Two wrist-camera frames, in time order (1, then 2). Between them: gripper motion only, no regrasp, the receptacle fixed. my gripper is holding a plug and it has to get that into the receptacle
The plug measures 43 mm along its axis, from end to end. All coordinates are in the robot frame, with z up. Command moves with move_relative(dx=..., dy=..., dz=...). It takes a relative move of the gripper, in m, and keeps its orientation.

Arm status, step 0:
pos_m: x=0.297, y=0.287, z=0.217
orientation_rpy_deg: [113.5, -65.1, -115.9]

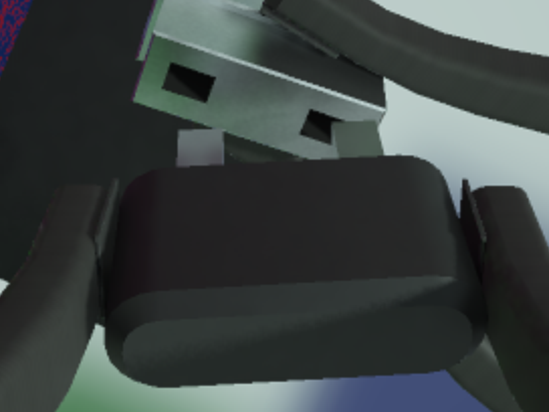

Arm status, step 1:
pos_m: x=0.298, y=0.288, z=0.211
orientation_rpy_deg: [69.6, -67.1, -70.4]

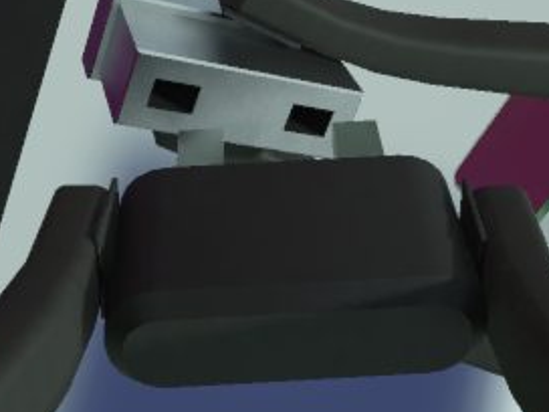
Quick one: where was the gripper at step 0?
x=0.297, y=0.287, z=0.217
